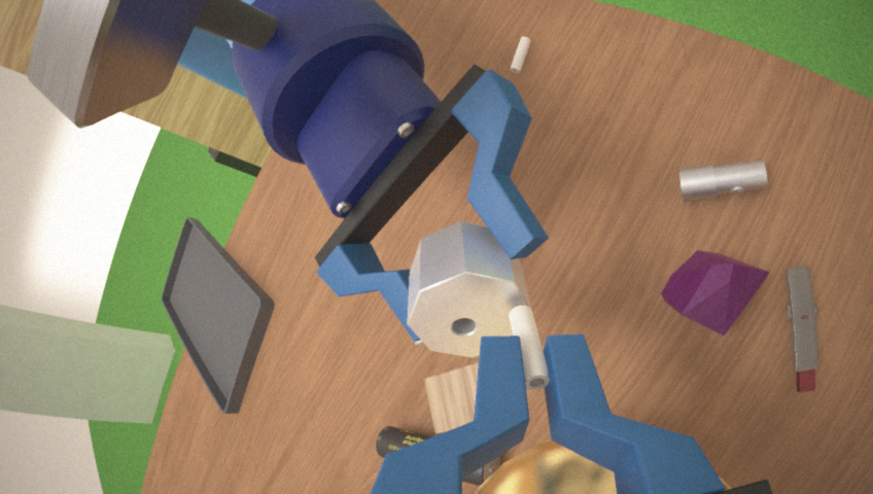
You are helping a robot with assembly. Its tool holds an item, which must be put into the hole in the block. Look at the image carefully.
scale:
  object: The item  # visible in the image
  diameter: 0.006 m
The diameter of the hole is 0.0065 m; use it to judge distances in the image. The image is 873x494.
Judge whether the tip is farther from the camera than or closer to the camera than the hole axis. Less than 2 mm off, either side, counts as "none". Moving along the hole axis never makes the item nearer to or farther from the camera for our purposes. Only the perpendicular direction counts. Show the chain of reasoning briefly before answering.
Tip at (520, 313), hole at (463, 327)
Gap along the axis ≈ 2.6 mm
Pushed straight in, it lands at (519, 306)
Its miss has a component of 12.4 px closer to the camera
Scale that way ≈ 2.57 px/mm
Offset = 12.4 / 2.57 = 4.8 mm
Final answer: closer
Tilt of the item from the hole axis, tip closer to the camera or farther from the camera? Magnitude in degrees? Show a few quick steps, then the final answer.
If it were straight, the item would be seen about 47° from end-on
It's seen about 47° from end-on
Its back end leans 47 - 47 = 0°
Final answer: 0 deg
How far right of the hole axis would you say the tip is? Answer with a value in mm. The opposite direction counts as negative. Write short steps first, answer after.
Tip at (520, 313), hole at (463, 327)
Gap along the axis ≈ 2.6 mm
Pushed straight in, it lands at (519, 306)
Its miss has a component of 57.6 px right
Scale that way ≈ 3.8 px/mm
Offset = 57.6 / 3.8 = 15.2 mm
Final answer: 15.2
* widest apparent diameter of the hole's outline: 24 px
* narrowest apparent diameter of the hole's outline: 16 px
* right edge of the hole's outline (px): (476, 325)
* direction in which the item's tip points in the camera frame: [-0.02, -0.58, 0.81]
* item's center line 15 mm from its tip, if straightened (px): (530, 360)
